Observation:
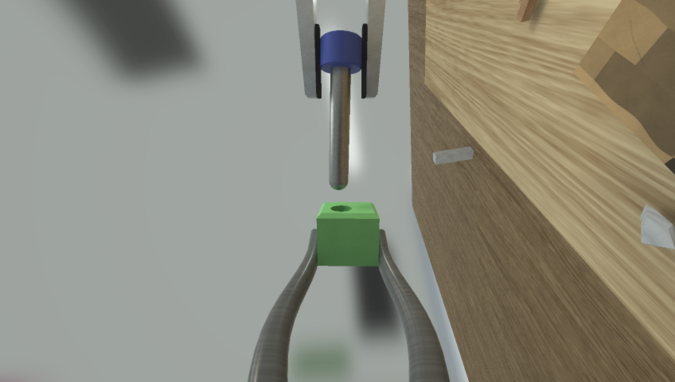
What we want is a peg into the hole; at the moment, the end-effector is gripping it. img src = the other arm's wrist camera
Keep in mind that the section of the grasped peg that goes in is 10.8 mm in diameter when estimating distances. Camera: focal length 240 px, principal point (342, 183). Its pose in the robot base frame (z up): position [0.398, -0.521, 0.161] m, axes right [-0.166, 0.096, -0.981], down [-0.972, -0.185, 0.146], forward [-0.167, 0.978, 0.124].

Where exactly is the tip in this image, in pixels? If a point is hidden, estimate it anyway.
(338, 189)
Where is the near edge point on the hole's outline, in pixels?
(341, 211)
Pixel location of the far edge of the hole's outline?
(341, 205)
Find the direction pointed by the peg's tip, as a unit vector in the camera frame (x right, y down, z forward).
[-0.02, 0.99, 0.16]
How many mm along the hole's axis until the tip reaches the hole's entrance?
10.0 mm
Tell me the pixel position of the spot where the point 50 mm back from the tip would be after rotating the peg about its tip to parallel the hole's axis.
(337, 96)
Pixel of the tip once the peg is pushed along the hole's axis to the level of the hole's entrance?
(338, 207)
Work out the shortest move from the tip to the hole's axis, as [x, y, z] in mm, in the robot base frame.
[-0.3, -2.3, -1.8]
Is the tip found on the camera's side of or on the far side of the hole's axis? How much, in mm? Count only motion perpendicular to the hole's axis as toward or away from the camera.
far side, 2.5 mm
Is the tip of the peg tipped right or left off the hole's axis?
left
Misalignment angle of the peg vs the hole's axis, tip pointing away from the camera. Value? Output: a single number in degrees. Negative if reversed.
-1
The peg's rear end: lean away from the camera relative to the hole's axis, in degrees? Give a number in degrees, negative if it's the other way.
+1
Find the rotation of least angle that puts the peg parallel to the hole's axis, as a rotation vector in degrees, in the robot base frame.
[0, -1, -1]
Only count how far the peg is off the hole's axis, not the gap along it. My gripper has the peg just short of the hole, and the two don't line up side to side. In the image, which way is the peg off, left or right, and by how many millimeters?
Left, 1.5 mm
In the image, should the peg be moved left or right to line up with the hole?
Right
